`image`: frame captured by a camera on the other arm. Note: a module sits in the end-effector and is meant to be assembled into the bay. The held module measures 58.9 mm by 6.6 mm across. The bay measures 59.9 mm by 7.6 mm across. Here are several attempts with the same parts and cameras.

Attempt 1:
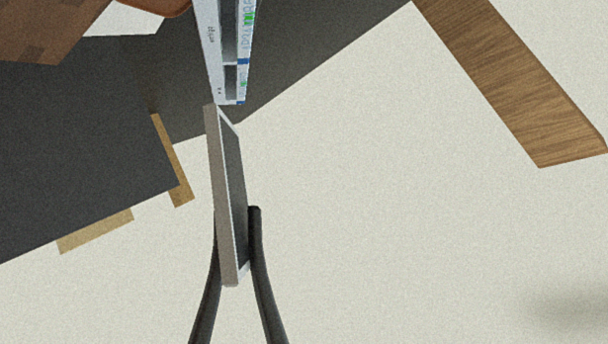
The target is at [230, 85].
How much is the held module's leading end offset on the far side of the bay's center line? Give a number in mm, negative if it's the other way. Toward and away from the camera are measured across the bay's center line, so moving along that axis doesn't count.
-7

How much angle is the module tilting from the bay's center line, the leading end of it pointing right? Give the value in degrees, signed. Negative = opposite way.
-6

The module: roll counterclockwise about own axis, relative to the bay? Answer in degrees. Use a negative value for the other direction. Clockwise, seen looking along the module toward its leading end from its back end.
11

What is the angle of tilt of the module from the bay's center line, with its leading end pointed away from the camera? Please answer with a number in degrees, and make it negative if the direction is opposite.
3

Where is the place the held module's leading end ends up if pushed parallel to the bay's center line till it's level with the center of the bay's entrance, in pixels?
[221, 81]

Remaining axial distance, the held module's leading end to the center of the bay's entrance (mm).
23 mm

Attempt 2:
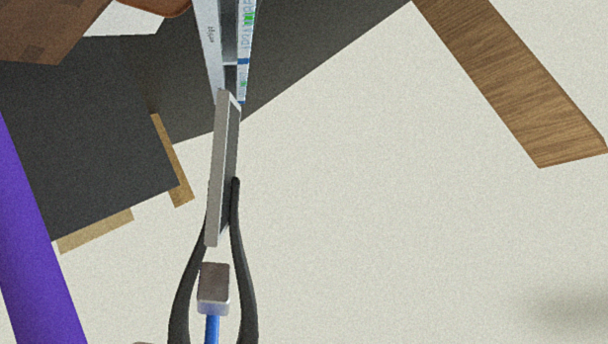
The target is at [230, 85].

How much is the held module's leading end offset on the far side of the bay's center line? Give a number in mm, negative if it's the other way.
0

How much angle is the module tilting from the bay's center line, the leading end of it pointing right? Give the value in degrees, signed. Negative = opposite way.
7

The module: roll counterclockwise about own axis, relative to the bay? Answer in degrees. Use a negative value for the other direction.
7

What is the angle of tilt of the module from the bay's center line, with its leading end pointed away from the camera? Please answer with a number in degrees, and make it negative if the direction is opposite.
-9

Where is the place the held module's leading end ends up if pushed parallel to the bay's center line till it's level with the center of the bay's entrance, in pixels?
[230, 85]

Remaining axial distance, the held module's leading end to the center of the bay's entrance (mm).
8 mm

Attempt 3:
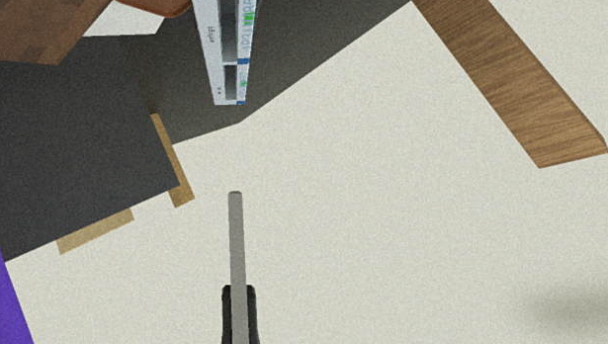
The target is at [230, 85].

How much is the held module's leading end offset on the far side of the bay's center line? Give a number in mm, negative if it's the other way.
0

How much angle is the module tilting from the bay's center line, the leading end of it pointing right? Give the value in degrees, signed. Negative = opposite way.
0

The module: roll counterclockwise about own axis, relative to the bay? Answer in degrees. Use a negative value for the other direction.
0

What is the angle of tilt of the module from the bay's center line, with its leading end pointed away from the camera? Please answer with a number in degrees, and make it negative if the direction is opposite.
0

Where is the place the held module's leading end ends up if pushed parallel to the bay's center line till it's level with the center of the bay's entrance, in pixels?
[230, 85]

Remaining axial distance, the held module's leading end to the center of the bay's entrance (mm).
62 mm

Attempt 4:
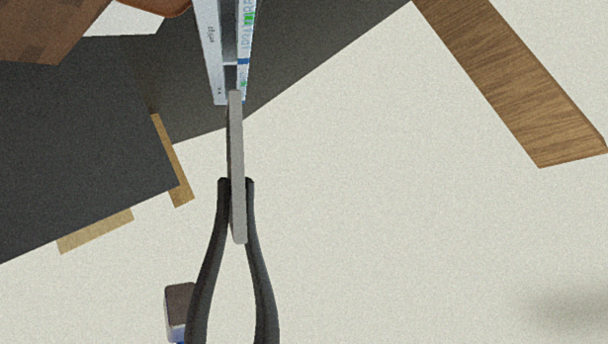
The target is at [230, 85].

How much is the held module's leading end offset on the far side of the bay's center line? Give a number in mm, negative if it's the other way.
8

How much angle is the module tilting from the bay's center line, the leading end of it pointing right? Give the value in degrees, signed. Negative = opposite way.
0

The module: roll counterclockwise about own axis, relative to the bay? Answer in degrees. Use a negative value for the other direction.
-3

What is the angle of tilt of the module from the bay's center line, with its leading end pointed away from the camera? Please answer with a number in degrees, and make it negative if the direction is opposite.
-4

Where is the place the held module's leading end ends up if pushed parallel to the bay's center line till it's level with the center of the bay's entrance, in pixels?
[231, 89]

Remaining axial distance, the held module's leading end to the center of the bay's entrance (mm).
8 mm

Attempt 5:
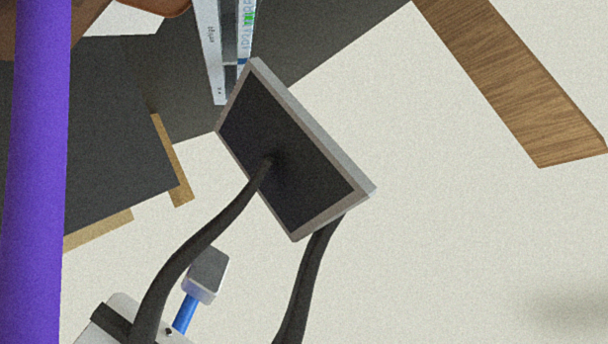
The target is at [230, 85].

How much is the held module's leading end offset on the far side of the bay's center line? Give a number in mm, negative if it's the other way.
-14

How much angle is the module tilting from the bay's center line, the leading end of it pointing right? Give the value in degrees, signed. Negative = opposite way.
-32

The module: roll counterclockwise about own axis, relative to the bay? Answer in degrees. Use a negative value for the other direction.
-27

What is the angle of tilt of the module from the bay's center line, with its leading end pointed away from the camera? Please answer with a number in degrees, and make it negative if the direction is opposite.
11

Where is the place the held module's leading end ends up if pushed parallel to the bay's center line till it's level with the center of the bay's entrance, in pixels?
[231, 76]

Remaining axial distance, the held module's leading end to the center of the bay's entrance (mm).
12 mm

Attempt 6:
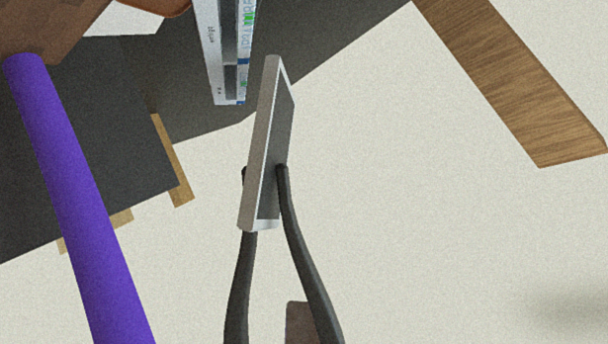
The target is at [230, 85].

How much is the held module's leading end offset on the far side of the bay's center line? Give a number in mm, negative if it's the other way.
-14

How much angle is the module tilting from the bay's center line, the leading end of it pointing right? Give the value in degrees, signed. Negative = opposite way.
13

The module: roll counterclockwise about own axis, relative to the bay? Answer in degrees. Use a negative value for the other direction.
18

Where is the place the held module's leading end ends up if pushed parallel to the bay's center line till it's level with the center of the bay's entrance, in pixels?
[282, 72]

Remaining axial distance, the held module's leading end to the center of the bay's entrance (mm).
4 mm

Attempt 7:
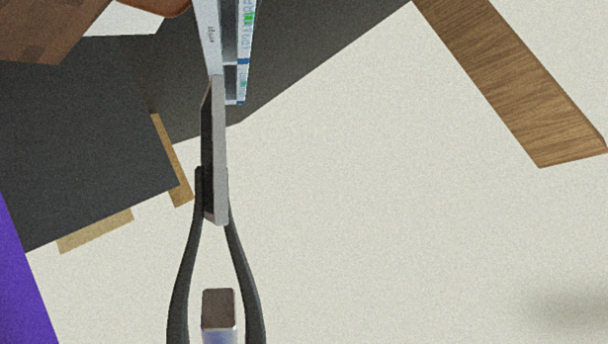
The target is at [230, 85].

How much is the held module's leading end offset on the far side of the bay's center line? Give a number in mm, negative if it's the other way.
8

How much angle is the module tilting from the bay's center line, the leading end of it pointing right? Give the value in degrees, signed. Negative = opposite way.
0

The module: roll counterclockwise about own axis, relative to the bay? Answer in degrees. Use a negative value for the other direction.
-13

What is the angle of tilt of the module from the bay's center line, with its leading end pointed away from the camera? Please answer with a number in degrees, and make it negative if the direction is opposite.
0

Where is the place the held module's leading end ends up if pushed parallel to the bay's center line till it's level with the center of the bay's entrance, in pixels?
[210, 90]

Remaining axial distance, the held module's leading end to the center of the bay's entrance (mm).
1 mm

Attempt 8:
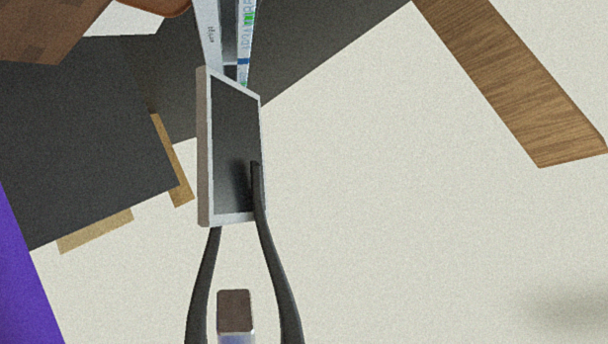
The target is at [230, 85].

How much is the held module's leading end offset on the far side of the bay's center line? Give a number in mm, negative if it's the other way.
-7

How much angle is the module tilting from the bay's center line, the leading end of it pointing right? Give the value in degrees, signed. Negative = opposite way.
0

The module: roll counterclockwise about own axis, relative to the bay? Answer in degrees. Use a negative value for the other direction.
31

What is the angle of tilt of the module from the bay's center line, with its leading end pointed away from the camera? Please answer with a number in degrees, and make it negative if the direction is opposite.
1

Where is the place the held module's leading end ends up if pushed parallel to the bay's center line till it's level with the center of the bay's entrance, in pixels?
[231, 81]

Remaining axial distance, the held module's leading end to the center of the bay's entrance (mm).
1 mm
